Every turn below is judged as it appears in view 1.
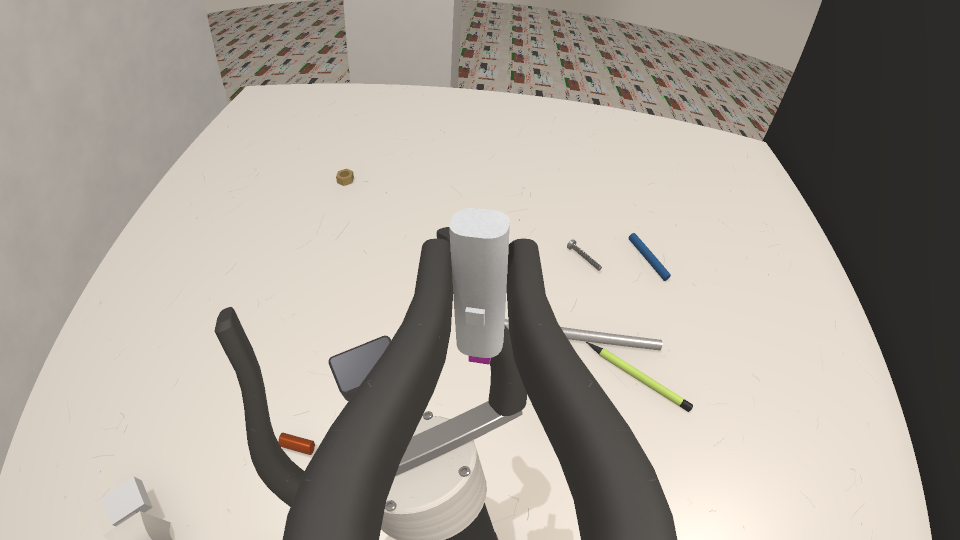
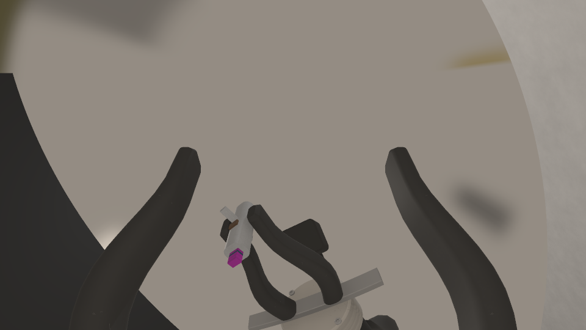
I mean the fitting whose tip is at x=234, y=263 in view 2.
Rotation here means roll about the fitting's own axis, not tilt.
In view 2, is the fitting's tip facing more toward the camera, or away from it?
toward
